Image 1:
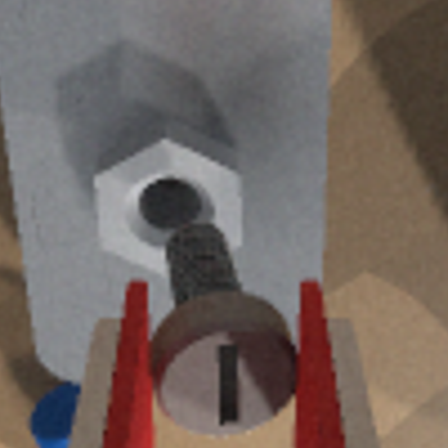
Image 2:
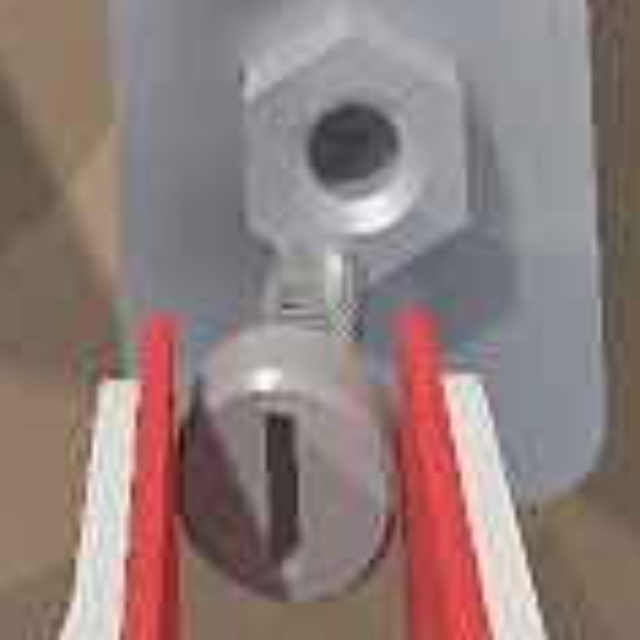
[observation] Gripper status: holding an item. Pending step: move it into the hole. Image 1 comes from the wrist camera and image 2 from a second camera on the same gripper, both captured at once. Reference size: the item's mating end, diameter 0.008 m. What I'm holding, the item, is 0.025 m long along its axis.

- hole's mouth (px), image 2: x=356, y=162
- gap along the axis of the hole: 12.4 mm
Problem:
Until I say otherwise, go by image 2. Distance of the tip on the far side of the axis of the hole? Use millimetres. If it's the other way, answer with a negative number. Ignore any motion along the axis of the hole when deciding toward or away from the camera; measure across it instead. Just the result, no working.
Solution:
+2.1
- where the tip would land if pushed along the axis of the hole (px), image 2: x=310, y=192
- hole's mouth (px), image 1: x=169, y=211
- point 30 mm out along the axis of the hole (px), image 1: x=156, y=357
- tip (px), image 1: x=196, y=247
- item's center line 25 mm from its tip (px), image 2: x=283, y=490
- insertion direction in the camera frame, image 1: [0.00, -0.50, 0.87]
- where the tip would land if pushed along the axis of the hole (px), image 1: x=199, y=195
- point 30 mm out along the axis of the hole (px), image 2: x=390, y=378
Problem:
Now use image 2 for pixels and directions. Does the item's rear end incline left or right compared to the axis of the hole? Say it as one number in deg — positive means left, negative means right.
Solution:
+9
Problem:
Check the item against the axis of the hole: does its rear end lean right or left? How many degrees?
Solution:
left, 9 degrees
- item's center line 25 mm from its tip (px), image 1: x=228, y=382
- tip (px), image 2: x=319, y=273
